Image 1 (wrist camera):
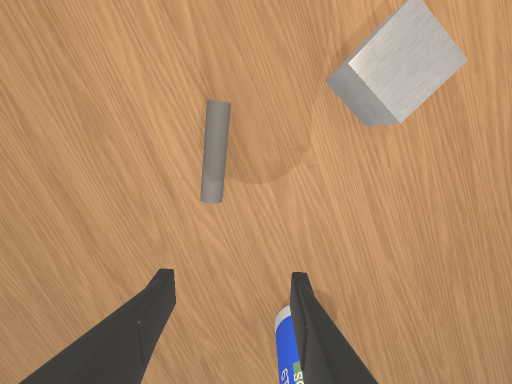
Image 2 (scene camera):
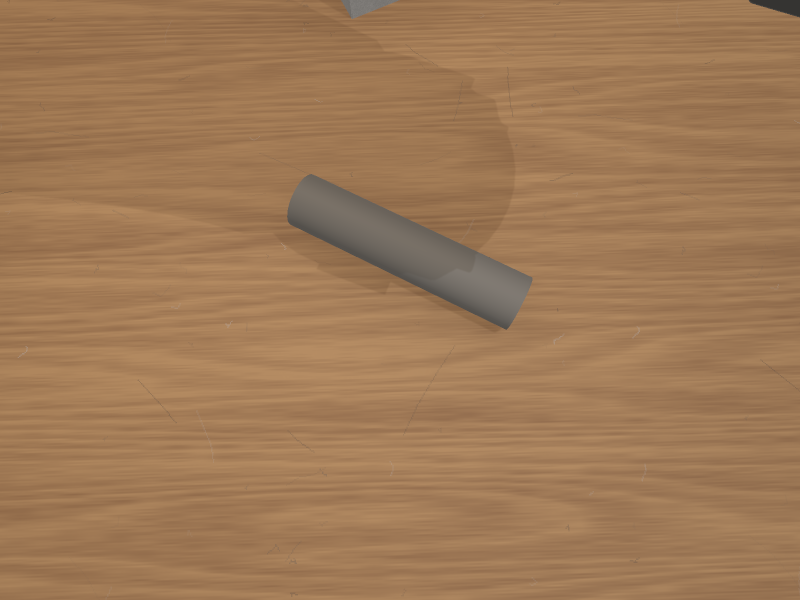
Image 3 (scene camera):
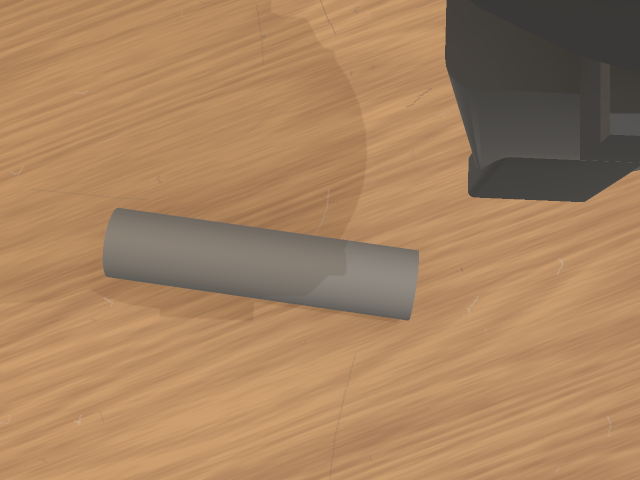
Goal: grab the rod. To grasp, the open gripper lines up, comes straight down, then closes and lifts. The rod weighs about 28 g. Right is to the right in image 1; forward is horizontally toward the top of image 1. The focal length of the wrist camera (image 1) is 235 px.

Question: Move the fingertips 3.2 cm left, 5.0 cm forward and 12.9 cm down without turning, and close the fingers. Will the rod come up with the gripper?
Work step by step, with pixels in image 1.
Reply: Open fingertips: (184, 153) and (240, 154)
Their height above the table: 0.8 cm
Way in: clear.
The fingers overlap it by 1.3 cm from their tips.
Width at the pads: 2.1 cm
Once gripped, the pads press on it head-on.
Weight: about 28 g
Center of mass: (215, 153), 0.1 cm horizontally from the middle of where it's gripped
The pads can hold that.
Answer: Yes.

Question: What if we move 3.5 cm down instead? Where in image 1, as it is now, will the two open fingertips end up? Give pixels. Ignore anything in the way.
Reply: (195, 249) and (282, 251)

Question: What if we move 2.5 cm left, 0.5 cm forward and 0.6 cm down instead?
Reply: (126, 269) and (236, 272)

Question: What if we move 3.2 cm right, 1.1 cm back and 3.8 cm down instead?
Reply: (250, 265) and (334, 267)

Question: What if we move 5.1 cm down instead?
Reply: (202, 238) and (280, 240)

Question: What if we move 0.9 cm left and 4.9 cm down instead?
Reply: (187, 239) and (266, 241)

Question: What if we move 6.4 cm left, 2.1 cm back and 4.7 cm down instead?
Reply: (108, 269) and (185, 271)

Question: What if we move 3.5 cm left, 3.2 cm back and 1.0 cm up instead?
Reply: (94, 364) and (211, 367)
